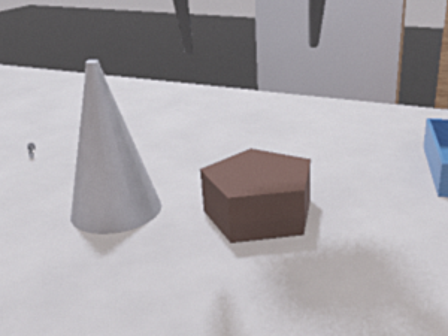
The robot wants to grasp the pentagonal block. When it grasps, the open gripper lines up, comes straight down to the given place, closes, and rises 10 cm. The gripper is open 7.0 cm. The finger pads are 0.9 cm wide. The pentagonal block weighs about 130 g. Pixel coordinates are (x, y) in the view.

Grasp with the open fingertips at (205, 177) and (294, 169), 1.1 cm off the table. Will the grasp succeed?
No
